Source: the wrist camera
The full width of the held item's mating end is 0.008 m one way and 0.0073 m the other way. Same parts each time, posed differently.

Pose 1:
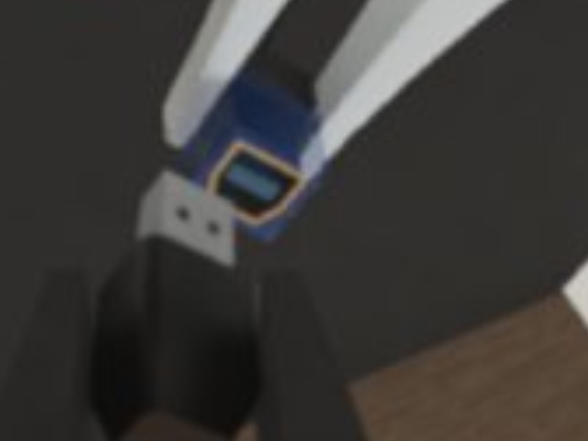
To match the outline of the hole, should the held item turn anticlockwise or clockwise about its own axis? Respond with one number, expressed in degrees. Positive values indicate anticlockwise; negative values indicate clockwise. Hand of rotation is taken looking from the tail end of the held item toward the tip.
0
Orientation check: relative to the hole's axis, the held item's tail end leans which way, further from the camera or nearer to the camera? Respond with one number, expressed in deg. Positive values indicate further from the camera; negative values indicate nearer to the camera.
2
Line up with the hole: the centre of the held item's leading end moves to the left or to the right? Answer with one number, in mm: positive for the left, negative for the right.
-8
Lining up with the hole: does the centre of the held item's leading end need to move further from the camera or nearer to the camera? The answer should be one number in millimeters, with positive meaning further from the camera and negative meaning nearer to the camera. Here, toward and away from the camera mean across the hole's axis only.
5
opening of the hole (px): [252, 186]
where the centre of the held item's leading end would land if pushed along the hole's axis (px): [182, 149]
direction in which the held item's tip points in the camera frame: [0.02, -0.66, 0.75]

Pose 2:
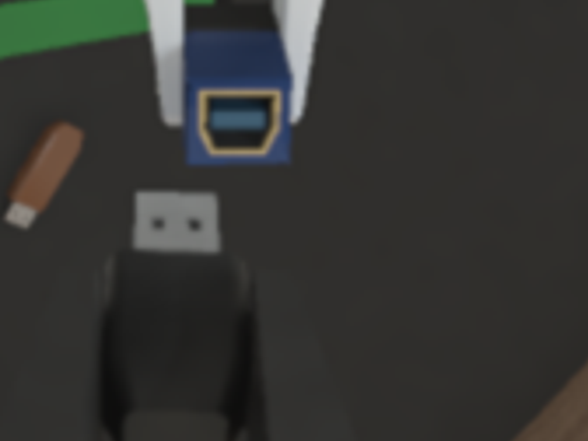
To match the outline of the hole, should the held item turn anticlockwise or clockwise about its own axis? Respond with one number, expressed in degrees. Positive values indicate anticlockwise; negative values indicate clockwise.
3
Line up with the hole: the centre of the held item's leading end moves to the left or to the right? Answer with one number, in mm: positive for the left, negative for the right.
-8
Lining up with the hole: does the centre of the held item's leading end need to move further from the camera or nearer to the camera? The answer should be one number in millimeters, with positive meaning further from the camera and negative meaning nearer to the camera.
2
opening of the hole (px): [239, 122]
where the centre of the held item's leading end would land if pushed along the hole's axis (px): [168, 119]
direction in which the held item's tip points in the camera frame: [0.00, -0.60, 0.80]

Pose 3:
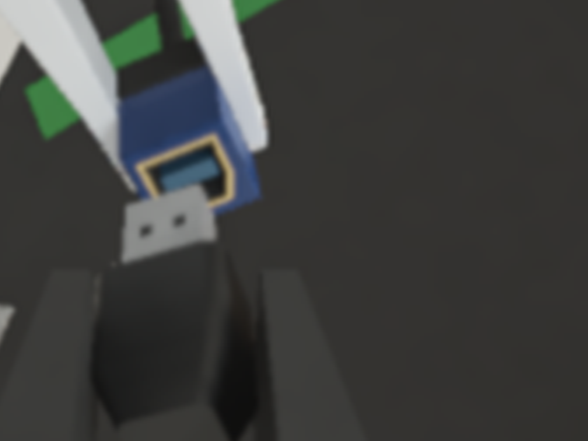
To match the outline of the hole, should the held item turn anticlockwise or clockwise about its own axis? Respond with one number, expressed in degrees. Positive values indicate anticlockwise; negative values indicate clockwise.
3
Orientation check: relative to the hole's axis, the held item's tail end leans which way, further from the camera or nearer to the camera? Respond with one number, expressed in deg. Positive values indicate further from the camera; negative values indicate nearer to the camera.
-1
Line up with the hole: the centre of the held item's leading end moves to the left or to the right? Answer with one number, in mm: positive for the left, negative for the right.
-2
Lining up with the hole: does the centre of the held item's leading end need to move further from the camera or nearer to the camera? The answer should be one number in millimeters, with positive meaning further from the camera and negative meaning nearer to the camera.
3
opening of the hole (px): [190, 179]
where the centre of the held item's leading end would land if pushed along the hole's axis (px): [169, 161]
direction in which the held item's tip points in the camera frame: [0.00, -0.60, 0.80]

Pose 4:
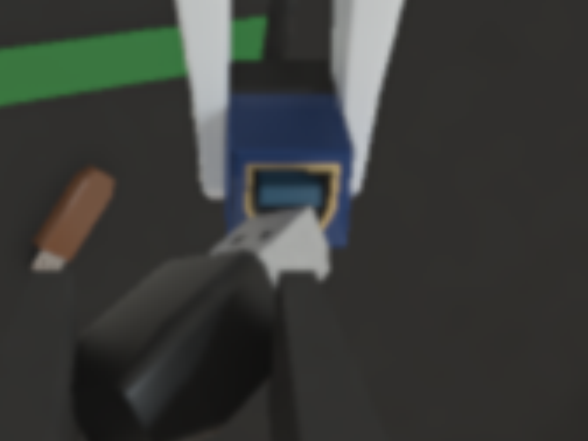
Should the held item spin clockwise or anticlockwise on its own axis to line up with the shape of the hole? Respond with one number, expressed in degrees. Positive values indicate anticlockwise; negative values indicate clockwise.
-30
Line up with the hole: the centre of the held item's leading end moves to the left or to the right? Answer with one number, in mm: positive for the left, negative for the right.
0
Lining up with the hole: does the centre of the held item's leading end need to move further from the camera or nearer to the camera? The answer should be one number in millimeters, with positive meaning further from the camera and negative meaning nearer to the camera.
-2
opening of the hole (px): [290, 200]
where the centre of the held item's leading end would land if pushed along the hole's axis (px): [289, 215]
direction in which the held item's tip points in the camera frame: [0.57, -0.49, 0.66]

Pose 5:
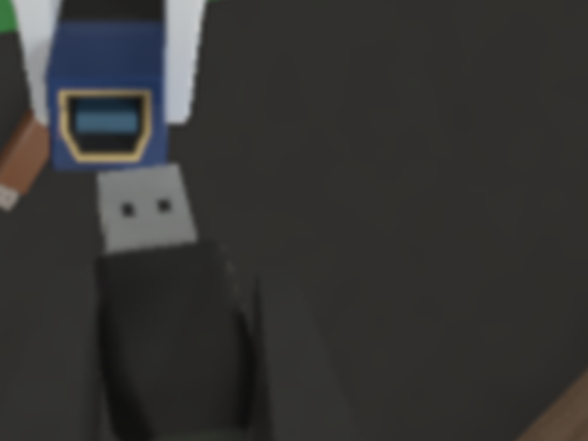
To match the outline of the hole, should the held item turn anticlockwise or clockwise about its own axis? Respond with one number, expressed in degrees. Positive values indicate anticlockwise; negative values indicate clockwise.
0
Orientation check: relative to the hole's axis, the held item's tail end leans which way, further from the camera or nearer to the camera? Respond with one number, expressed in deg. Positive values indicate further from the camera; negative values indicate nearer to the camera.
9
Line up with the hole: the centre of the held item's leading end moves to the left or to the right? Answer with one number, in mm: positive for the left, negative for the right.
4
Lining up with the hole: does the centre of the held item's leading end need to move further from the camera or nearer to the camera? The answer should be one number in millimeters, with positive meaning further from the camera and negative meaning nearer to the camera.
-2
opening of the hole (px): [105, 125]
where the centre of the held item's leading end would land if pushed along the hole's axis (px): [139, 141]
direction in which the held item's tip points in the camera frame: [-0.18, -0.74, 0.65]
